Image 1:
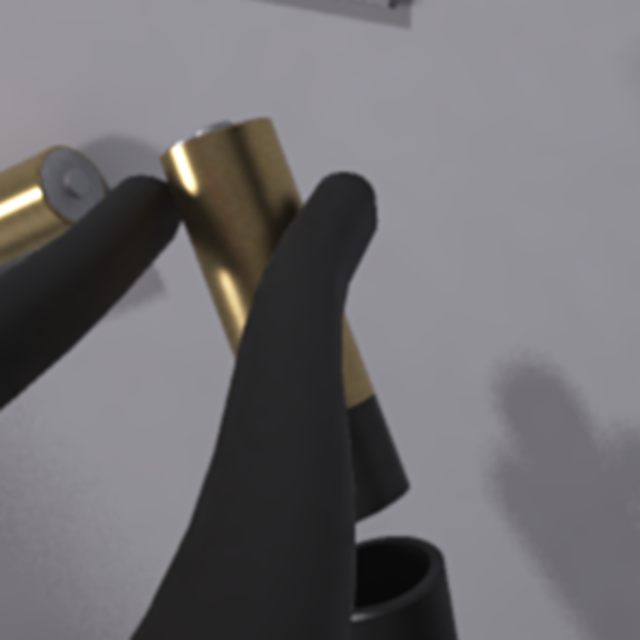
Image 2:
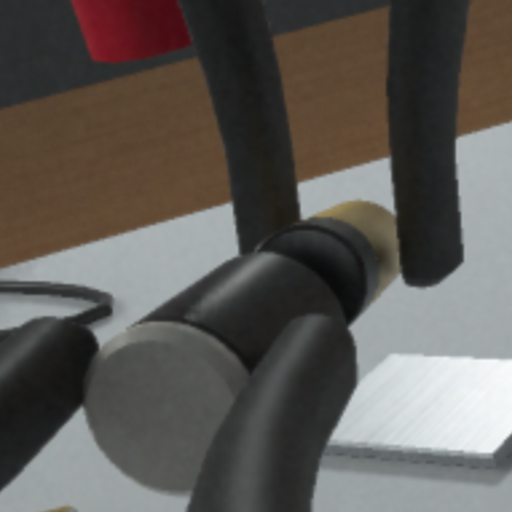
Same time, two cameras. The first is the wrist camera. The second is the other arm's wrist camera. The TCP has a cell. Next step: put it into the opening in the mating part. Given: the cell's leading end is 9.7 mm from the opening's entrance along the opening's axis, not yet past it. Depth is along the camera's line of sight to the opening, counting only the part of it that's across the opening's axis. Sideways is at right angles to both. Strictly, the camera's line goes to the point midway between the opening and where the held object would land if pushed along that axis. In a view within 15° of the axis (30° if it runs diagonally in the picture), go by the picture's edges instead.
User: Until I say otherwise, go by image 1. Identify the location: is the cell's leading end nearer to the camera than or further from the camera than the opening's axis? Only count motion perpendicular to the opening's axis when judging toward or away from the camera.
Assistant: Nearer

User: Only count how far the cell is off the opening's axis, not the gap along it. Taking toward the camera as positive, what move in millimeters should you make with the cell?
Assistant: -1.8 mm

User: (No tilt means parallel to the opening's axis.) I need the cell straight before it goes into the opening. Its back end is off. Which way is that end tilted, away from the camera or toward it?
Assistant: Away from the camera.

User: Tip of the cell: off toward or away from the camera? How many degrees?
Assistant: Toward, 17°

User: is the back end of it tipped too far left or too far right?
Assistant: left
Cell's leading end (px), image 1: [357, 512]
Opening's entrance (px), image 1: [373, 573]
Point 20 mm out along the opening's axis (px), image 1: [346, 428]
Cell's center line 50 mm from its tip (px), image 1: [214, 135]
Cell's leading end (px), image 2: [305, 284]
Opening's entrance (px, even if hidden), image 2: [272, 328]
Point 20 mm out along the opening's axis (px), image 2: [340, 272]
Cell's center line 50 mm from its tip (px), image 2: [359, 247]
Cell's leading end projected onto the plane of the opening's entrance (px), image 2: [270, 312]
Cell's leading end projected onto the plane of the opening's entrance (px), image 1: [370, 582]

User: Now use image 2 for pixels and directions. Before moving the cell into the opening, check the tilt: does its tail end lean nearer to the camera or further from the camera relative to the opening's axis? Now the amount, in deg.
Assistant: Further, 19 degrees

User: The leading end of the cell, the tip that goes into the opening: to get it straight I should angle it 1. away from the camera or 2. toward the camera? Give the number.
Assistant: 1
